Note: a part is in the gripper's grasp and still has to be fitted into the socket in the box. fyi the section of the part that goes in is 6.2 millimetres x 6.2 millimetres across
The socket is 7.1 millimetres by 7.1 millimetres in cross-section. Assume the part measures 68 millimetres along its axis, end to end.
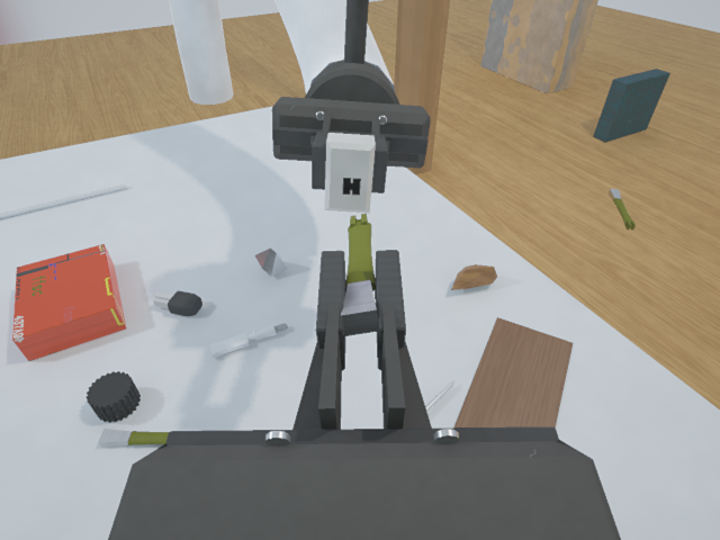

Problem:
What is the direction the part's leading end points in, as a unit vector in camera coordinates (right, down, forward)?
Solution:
[0.00, -0.47, 0.88]
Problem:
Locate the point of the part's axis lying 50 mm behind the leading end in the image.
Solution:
[360, 287]
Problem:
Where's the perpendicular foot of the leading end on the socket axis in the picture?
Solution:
[351, 211]
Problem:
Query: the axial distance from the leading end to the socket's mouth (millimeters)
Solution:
27 mm
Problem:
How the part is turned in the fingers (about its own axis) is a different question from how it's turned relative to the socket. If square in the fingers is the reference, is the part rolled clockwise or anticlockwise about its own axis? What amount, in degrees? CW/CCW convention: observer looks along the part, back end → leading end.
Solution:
Anticlockwise, 10.1 degrees
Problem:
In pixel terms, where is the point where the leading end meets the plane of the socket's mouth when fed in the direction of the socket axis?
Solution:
[359, 196]
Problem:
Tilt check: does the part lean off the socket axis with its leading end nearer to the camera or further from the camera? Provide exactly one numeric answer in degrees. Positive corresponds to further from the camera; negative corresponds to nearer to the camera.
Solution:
1.8
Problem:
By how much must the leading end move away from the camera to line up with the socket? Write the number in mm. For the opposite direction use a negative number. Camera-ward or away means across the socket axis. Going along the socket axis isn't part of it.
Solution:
-4
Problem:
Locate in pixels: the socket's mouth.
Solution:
[351, 186]
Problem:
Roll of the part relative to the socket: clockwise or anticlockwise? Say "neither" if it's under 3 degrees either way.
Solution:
Anticlockwise
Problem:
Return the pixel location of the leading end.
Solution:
[359, 221]
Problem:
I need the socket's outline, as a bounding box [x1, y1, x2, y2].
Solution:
[343, 178, 360, 194]
